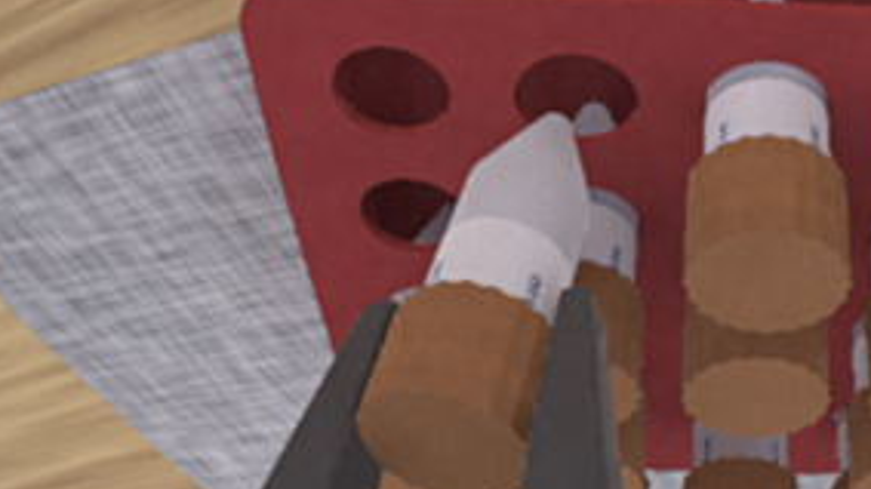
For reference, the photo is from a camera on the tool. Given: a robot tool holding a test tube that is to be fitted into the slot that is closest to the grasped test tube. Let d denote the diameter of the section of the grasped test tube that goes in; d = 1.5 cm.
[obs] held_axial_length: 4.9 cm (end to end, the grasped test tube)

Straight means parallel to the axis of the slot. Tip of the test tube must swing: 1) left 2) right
1

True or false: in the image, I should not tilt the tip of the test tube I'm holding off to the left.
False

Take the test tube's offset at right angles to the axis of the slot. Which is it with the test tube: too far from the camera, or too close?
Too far from the camera, 1.1 mm.

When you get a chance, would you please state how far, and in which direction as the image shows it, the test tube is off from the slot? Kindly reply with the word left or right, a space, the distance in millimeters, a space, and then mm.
left 2.1 mm

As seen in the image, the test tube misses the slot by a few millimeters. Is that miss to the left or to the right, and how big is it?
To the left, 2.1 mm

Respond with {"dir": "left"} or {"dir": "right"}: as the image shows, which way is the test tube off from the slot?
{"dir": "left"}

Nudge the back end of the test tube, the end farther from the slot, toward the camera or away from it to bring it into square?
Away from it

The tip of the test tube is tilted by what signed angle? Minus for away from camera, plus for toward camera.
-4°

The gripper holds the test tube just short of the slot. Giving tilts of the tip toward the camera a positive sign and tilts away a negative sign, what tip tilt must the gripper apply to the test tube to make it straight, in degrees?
+4°
